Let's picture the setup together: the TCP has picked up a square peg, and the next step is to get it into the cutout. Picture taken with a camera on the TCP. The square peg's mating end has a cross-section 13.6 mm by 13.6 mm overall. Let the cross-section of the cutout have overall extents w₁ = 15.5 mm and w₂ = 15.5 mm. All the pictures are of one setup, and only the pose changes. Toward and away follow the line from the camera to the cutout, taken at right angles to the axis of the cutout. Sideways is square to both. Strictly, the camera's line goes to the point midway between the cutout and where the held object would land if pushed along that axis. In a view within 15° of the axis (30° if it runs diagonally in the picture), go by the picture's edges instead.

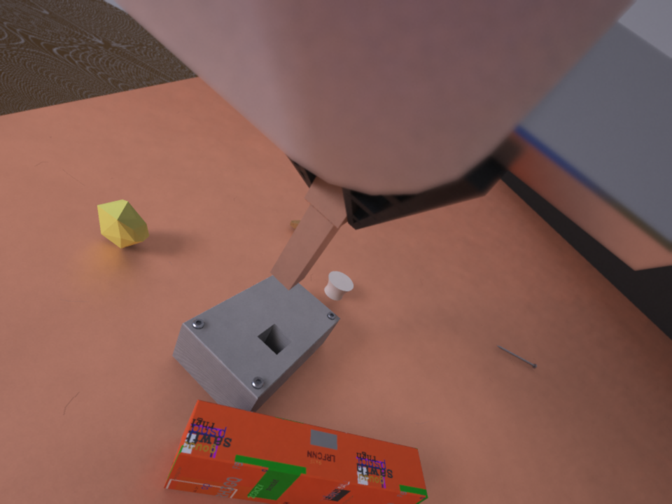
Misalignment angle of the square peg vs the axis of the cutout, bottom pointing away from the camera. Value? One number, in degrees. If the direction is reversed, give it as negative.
7.3

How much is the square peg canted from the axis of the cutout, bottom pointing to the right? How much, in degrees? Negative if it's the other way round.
-4.6

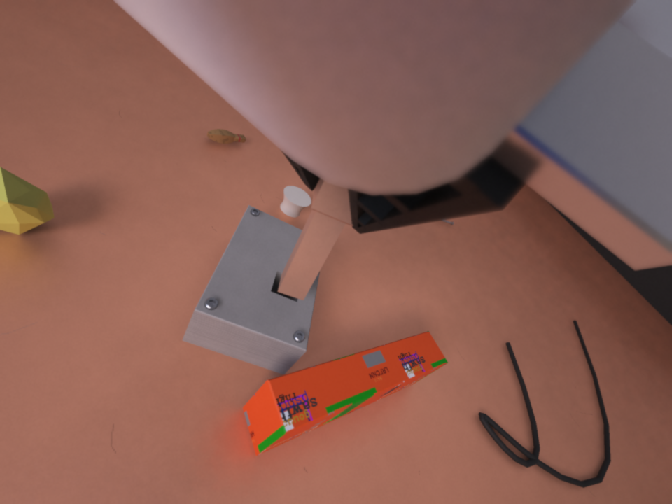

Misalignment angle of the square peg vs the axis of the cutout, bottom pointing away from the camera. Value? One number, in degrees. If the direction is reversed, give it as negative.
-6.9

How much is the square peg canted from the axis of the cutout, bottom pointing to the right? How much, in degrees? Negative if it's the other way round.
6.1

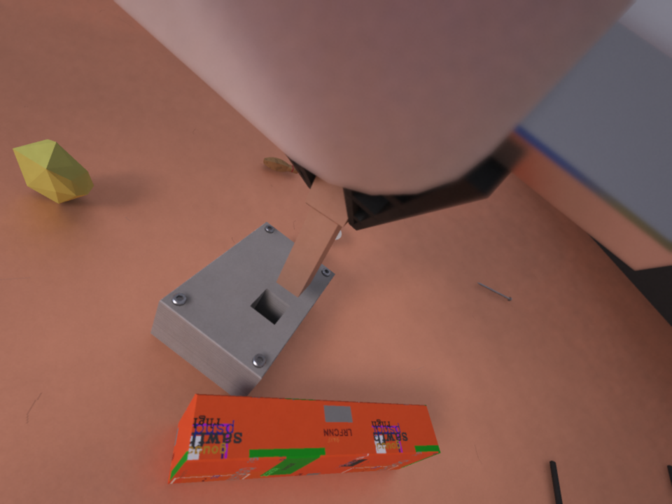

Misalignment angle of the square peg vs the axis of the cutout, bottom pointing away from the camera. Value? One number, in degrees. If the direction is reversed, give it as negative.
-2.5

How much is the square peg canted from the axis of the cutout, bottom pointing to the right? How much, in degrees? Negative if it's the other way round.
5.3

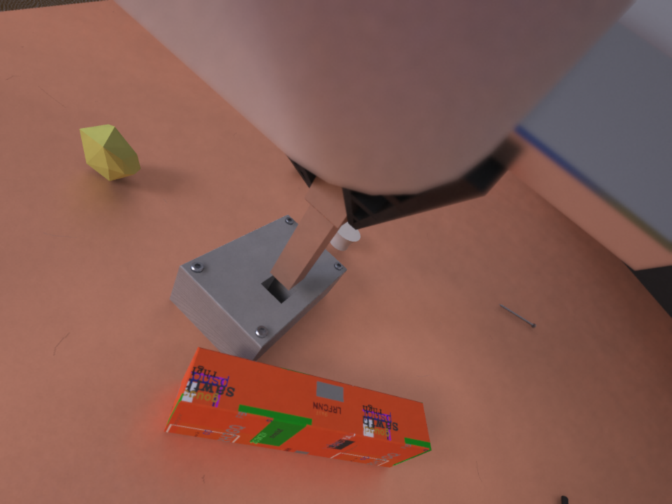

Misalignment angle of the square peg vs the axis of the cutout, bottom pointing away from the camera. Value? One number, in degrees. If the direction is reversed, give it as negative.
0.0

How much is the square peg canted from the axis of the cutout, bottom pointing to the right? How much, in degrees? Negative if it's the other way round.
0.0

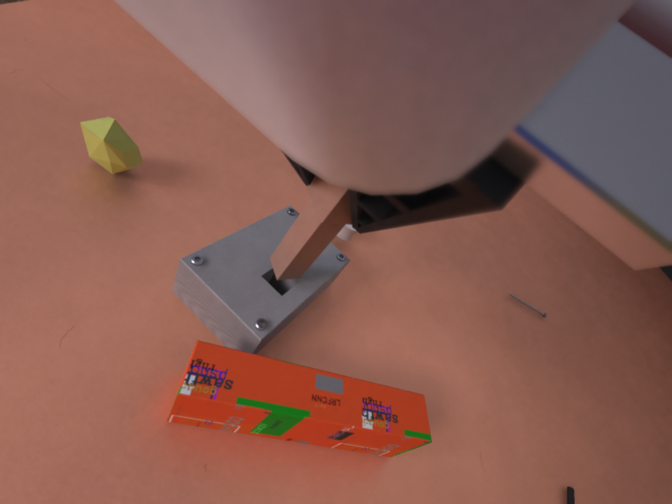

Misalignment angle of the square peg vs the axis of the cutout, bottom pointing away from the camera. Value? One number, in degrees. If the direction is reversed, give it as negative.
1.1

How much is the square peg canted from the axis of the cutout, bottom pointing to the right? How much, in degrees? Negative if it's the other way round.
-4.3

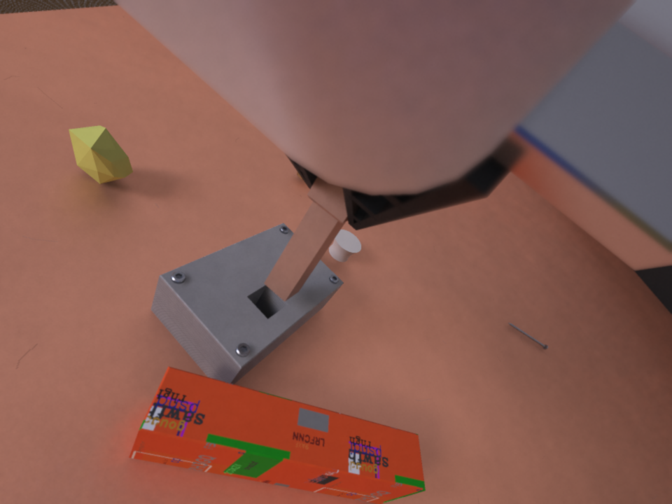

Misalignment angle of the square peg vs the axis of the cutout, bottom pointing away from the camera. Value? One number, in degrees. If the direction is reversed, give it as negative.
-12.6

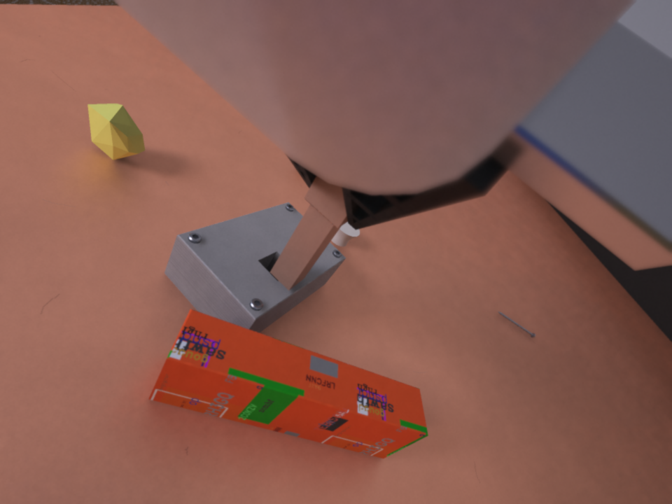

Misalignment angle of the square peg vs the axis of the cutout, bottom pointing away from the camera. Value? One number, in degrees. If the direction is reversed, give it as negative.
3.1

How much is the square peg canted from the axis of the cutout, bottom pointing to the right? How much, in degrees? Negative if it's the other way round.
0.9

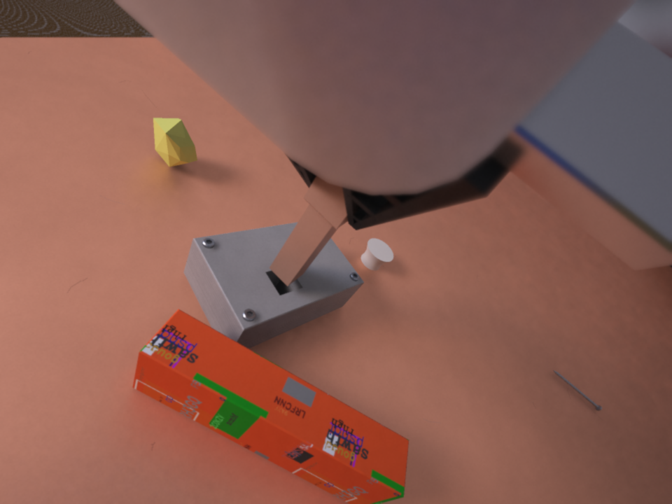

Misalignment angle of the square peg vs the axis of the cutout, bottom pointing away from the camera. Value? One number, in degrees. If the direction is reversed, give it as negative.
1.5

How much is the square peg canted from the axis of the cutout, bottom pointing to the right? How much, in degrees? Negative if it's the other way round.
-2.3
